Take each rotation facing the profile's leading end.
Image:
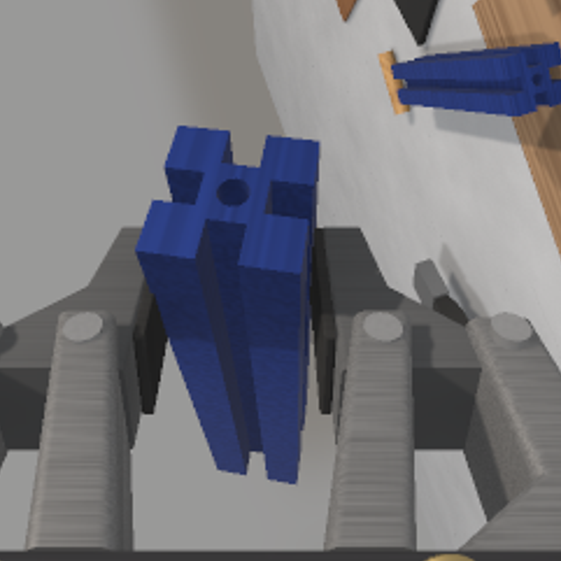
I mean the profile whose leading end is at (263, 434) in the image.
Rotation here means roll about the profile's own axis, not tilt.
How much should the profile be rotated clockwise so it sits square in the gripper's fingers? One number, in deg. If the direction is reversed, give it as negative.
+9.8
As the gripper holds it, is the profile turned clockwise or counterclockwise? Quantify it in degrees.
Counterclockwise, 9.8 deg
